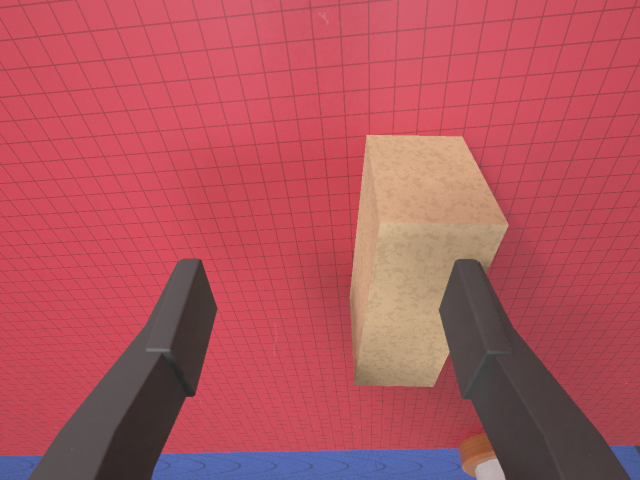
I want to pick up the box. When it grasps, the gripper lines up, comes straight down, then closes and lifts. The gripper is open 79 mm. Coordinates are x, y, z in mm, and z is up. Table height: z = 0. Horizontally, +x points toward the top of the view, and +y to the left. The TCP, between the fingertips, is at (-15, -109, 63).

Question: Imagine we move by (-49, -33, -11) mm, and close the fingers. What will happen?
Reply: It's held firmly, and lifts cleanly.
